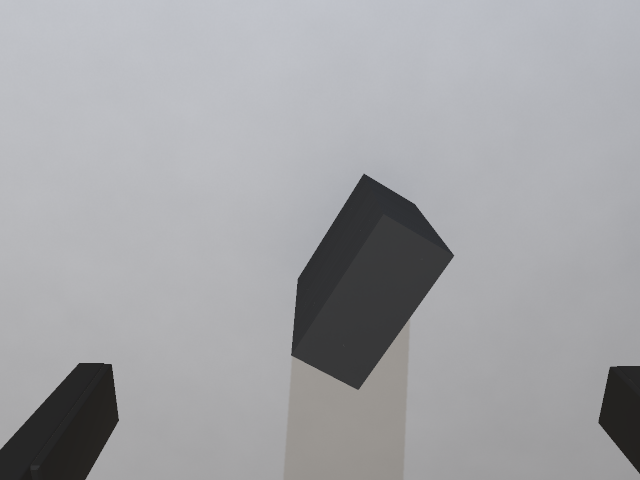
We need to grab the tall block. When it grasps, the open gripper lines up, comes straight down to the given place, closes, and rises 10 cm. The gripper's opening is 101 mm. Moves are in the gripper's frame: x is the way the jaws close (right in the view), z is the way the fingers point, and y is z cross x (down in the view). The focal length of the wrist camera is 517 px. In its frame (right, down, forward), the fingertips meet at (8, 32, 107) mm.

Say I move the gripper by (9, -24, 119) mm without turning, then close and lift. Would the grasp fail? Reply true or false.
true

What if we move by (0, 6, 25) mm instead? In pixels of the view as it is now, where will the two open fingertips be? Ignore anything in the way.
(154, 354) and (547, 356)
